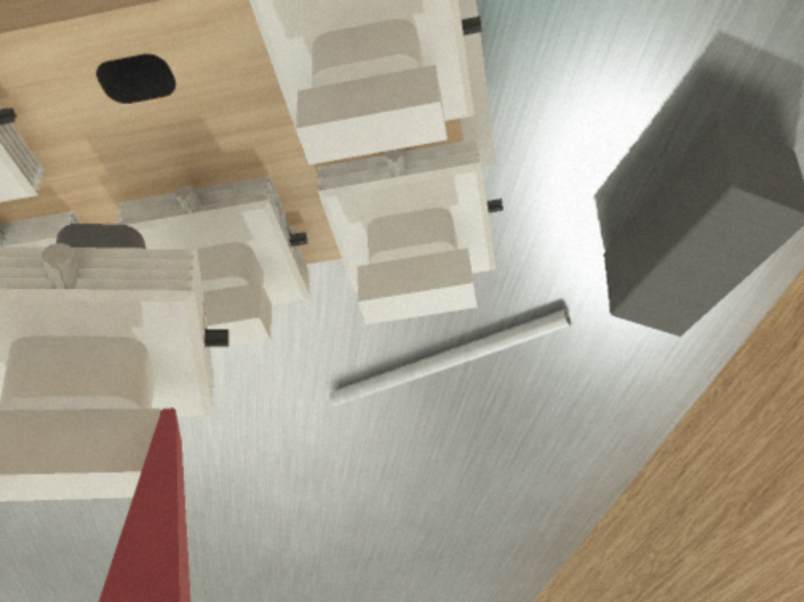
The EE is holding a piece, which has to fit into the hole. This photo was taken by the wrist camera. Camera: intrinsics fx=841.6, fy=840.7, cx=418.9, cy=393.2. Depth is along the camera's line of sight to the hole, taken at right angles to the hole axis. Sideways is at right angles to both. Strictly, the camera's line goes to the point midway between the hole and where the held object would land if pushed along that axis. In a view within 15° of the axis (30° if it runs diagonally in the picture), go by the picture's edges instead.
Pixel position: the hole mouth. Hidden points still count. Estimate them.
[136, 79]
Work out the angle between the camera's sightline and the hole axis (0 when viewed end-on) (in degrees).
37°
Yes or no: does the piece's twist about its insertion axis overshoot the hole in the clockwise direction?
Yes
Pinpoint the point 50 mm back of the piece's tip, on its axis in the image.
[70, 467]
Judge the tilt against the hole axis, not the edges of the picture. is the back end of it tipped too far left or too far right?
right
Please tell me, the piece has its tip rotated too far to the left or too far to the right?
Too far to the left.
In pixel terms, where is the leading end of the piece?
[103, 242]
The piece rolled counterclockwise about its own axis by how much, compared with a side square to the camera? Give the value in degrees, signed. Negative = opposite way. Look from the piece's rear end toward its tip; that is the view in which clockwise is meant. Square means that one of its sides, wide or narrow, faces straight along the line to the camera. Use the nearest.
15
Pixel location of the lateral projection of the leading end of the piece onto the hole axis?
[103, 234]
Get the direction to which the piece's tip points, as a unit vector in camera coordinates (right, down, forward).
[-0.09, -0.84, 0.54]
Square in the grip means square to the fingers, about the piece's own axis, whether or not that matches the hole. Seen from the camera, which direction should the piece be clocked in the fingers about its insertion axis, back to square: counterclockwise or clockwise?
counterclockwise
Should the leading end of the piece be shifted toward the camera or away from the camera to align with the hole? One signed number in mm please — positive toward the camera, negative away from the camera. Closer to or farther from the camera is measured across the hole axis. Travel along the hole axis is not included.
2
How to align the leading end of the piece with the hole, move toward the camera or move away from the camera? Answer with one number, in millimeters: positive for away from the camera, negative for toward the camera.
-2
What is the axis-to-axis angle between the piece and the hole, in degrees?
3°
